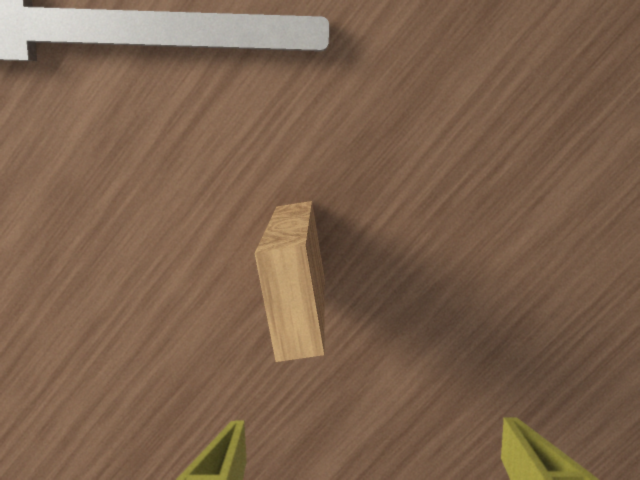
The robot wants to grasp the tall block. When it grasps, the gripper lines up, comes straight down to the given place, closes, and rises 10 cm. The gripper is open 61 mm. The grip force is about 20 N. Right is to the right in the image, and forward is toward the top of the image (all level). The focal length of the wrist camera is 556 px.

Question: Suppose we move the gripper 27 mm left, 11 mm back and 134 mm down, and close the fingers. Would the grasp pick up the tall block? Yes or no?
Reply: Yes

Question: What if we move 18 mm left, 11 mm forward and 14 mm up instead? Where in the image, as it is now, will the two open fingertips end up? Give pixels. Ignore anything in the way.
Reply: [146, 433] and [439, 430]

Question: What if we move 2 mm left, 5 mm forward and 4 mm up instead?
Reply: [234, 434] and [502, 431]
